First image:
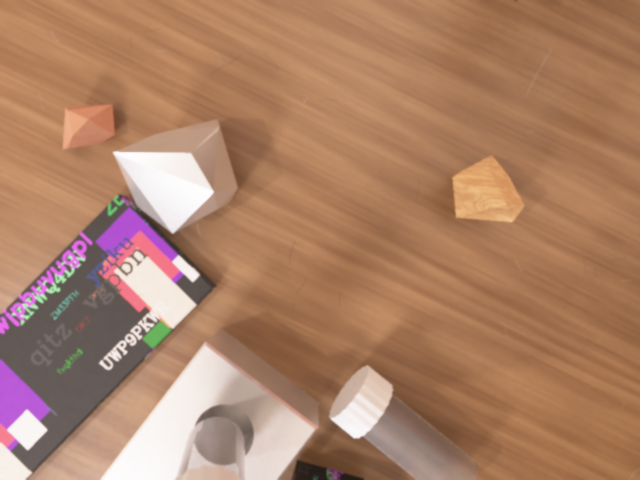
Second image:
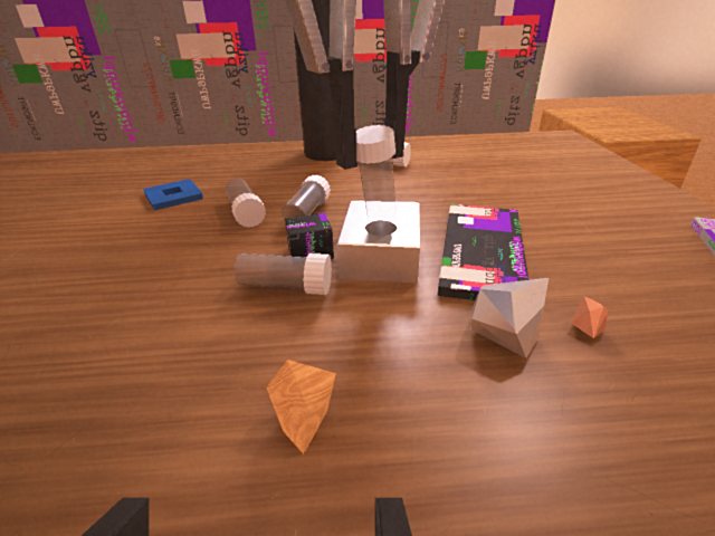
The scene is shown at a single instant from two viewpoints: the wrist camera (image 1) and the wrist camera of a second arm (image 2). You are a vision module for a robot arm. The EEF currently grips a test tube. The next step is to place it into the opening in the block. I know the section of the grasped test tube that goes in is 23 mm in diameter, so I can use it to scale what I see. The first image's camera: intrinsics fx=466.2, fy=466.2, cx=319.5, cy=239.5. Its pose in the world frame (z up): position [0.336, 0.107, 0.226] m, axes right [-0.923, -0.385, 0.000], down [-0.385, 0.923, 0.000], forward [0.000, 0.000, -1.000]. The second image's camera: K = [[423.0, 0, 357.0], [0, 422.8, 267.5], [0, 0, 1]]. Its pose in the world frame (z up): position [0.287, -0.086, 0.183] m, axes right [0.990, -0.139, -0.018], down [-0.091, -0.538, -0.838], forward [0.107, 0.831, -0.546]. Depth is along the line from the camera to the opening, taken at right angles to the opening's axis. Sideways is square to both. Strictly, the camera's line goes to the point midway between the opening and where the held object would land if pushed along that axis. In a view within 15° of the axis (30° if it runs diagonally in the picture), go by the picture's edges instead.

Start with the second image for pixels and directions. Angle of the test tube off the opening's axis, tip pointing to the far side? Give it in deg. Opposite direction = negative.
7.5
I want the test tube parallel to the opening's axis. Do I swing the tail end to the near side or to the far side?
Far side
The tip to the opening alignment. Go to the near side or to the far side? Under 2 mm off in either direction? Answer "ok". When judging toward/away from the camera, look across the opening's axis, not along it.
ok
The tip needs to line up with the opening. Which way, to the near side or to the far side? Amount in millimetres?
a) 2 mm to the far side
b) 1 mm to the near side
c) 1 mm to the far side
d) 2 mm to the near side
d
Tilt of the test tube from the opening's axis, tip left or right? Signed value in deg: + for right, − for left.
6.7
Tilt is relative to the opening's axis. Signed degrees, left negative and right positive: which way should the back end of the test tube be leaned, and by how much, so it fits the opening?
+6.7°
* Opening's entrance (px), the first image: (223, 434)
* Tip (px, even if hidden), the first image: (215, 445)
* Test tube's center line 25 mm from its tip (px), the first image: (211, 473)
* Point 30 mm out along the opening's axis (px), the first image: (205, 470)
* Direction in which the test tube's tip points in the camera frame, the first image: [-0.17, 0.04, 0.98]
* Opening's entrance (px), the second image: (381, 227)
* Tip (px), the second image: (382, 217)
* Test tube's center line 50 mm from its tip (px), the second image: (374, 156)
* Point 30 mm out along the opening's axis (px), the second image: (381, 190)
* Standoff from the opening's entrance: 8 mm
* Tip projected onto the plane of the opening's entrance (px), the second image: (382, 226)
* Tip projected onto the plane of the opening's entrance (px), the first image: (219, 436)
